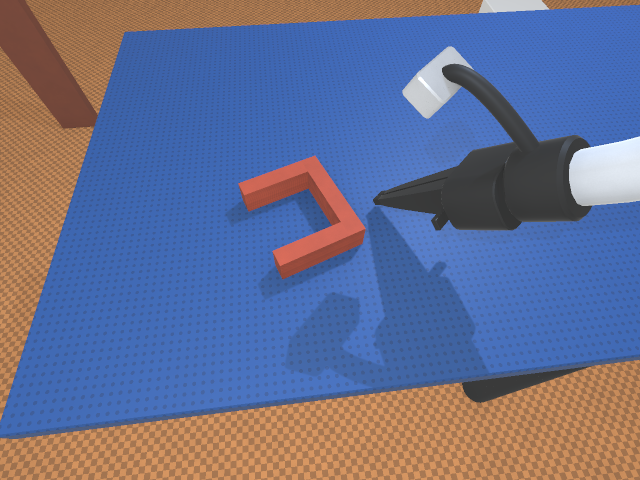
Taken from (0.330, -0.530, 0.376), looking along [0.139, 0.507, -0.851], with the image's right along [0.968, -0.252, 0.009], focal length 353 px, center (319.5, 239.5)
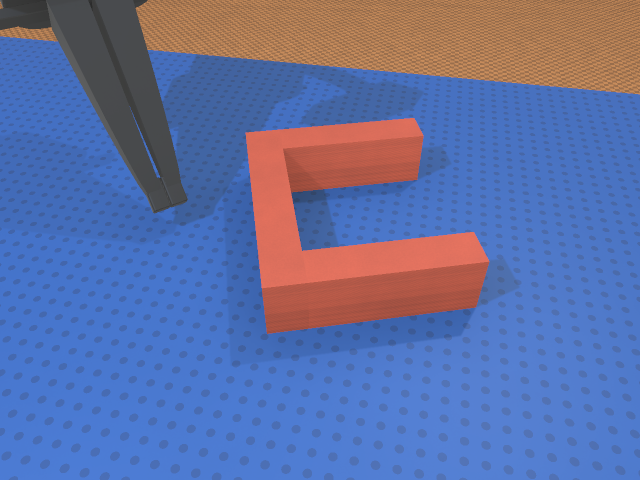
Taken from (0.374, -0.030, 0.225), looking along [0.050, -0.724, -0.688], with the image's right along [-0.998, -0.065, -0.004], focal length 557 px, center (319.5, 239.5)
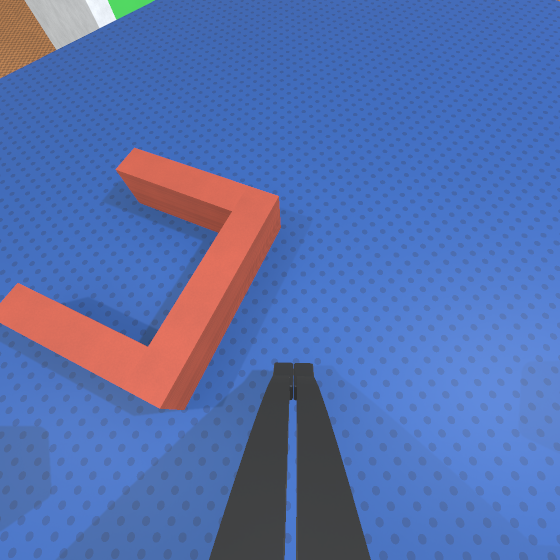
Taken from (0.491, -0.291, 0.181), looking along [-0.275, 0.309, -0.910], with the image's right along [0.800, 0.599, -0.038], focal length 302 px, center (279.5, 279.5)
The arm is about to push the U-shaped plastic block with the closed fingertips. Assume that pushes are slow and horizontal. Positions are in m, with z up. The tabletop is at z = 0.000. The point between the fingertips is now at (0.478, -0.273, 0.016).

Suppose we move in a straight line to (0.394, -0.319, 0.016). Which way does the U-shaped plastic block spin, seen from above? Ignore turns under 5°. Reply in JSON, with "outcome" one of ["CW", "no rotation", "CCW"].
{"outcome": "CW"}

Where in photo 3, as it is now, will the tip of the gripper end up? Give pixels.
(121, 345)

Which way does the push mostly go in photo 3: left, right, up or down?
left
